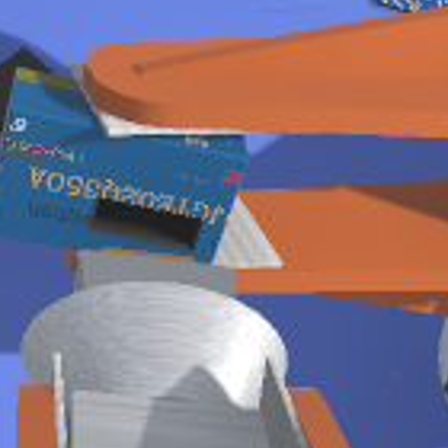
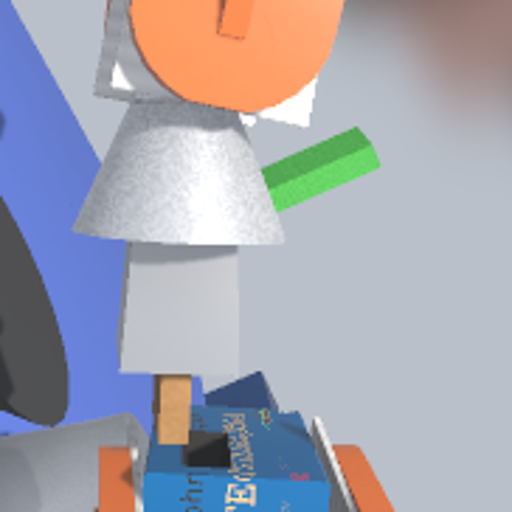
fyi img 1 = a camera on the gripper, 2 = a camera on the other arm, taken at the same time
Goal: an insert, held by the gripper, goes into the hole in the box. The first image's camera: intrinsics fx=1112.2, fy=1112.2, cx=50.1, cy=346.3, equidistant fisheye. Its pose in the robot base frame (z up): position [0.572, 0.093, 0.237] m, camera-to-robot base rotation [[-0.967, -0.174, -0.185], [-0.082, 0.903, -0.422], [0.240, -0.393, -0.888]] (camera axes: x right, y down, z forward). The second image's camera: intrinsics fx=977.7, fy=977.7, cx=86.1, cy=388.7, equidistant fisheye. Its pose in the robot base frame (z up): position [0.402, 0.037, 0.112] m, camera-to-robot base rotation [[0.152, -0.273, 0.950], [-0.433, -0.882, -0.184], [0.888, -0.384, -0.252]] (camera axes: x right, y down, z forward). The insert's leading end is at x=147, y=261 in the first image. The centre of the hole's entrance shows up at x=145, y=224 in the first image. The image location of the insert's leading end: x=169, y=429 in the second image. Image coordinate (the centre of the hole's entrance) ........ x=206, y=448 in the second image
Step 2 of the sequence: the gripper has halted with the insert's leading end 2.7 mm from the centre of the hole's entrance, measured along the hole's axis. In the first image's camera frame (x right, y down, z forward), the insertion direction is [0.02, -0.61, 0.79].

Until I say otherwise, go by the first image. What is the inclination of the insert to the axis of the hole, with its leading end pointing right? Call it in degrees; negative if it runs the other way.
0

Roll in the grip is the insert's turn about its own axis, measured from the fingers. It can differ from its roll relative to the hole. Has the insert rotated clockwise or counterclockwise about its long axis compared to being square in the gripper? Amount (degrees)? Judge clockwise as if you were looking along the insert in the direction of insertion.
5° clockwise

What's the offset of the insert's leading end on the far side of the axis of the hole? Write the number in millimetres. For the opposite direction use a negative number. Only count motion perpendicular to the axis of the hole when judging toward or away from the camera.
5.3

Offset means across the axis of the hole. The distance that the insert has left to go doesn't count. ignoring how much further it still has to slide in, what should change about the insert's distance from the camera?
make it closer

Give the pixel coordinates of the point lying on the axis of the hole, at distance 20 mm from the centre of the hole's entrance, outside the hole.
x=151, y=295

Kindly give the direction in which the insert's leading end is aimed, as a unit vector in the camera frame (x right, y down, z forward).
[0.02, -0.61, 0.79]

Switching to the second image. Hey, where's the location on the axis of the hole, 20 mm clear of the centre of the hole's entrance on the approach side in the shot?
x=214, y=301

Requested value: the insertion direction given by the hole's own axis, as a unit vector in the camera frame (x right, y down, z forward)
[-0.03, 0.98, 0.22]

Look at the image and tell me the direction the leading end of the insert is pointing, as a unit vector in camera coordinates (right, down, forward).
[-0.03, 0.98, 0.22]

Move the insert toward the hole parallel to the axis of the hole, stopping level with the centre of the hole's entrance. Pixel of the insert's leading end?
x=168, y=449

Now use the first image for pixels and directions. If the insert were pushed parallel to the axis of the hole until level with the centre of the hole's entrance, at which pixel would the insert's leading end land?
x=146, y=252

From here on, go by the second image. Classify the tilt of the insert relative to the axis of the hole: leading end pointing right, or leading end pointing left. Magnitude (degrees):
0°
